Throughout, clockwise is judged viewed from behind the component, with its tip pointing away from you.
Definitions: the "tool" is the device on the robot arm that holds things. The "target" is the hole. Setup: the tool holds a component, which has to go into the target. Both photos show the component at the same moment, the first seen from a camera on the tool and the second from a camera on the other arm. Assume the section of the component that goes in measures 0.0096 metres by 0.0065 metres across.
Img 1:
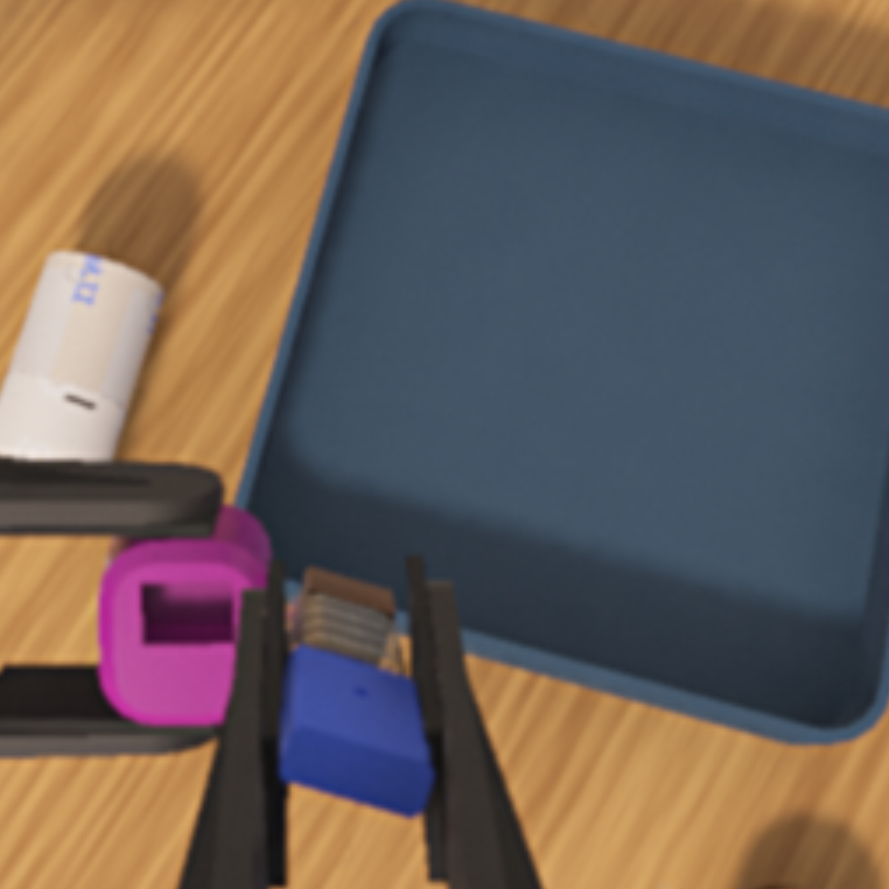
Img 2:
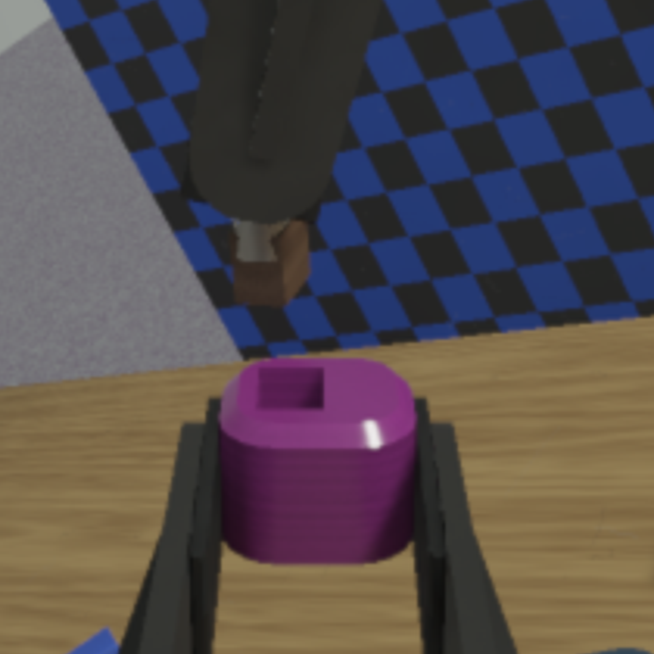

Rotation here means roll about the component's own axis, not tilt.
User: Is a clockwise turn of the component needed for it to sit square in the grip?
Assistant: no
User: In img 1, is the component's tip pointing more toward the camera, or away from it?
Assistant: away
